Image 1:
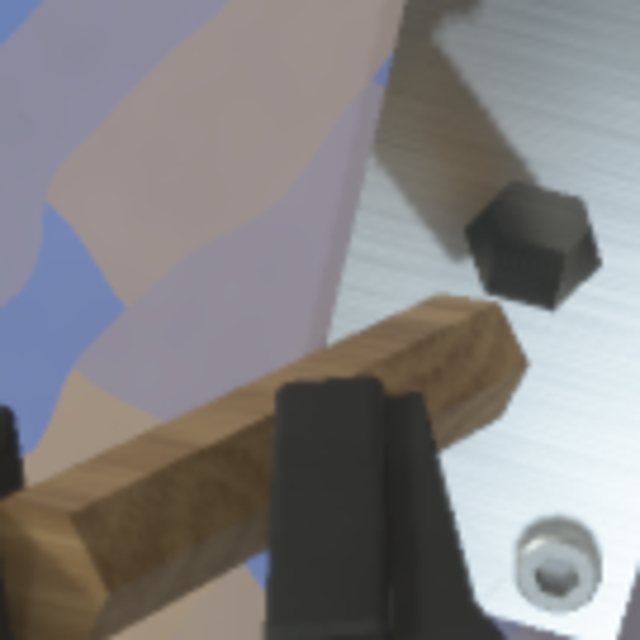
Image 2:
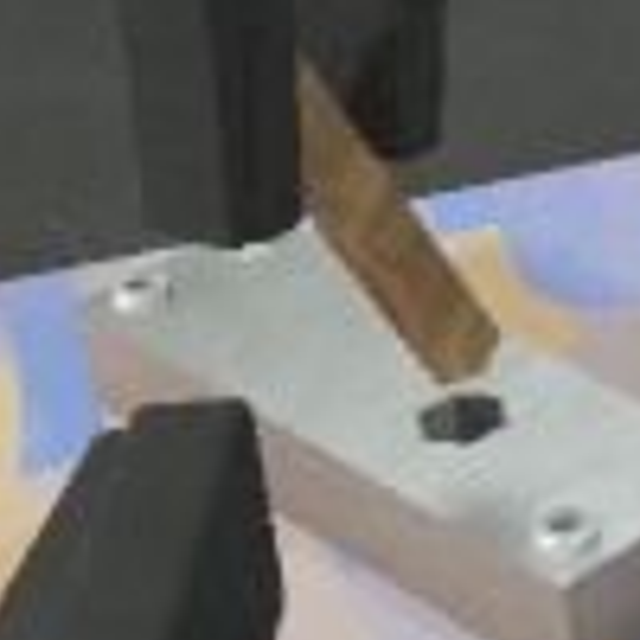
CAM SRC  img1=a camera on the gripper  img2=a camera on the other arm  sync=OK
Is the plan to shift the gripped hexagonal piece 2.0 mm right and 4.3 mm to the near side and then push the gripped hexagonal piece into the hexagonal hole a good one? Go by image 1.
No. Tilt the gripped hexagonal piece's rear end 25° right, pivoting on its tip. Turn it 17° clockwise, as seen from its rear end. Then make that move, and push it straight in.
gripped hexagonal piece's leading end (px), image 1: (469, 355)
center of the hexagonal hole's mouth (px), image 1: (533, 246)
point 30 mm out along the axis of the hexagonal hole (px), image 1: (482, 429)
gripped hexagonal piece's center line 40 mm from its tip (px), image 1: (90, 552)
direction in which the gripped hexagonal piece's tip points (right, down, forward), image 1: [0.57, -0.30, 0.77]
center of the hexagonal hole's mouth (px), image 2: (462, 418)
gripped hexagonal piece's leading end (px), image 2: (459, 349)
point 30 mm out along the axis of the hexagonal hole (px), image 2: (420, 156)
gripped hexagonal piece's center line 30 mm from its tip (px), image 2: (316, 156)
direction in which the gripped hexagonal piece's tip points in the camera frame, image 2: [0.37, 0.54, 0.75]
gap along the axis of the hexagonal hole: 11.0 mm
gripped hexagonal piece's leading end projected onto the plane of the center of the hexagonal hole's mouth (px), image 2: (474, 442)
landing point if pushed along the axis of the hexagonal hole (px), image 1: (488, 293)
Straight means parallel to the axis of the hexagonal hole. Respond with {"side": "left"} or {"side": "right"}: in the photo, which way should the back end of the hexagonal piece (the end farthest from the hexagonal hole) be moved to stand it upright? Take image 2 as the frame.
{"side": "right"}
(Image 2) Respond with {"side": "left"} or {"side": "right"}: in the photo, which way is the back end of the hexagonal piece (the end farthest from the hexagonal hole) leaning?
{"side": "left"}
